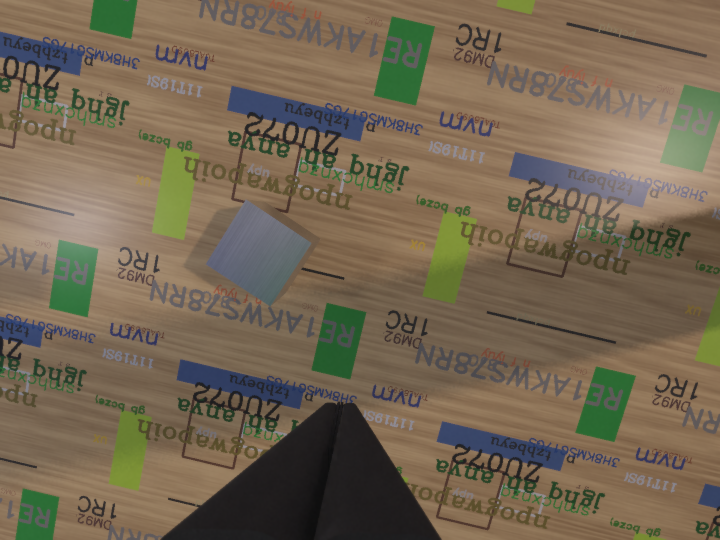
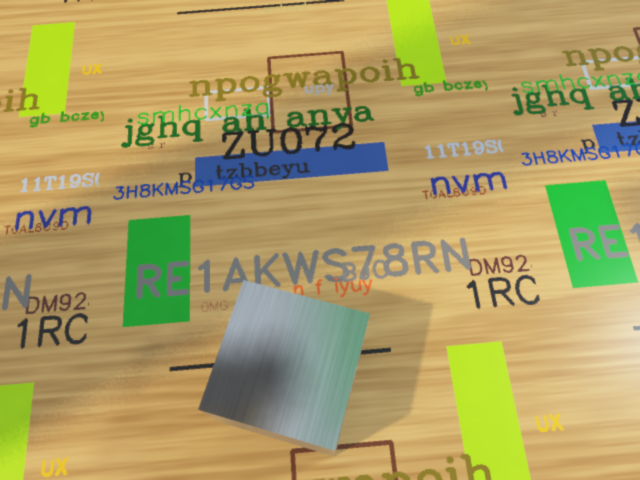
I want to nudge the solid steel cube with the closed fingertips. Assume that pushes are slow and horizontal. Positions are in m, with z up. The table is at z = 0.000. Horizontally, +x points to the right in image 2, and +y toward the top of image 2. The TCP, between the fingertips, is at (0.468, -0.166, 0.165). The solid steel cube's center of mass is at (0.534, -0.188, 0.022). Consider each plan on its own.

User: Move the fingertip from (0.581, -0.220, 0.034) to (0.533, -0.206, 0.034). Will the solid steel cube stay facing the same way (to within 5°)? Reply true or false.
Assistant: false

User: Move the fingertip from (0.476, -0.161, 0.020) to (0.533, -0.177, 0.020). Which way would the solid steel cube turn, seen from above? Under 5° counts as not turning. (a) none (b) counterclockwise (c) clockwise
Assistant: c

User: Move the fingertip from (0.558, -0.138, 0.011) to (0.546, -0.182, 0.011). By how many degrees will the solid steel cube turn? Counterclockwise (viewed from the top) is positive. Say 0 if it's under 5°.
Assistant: -26

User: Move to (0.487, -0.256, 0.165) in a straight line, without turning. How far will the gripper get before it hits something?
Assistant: All the way

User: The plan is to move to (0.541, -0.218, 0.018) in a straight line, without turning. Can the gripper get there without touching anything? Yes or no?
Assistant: No

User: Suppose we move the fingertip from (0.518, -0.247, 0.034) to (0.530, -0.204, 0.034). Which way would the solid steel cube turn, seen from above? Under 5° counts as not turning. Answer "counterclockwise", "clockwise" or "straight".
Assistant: straight

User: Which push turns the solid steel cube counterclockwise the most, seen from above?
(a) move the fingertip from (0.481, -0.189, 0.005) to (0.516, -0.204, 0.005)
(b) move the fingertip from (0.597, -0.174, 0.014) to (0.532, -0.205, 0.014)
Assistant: (a)
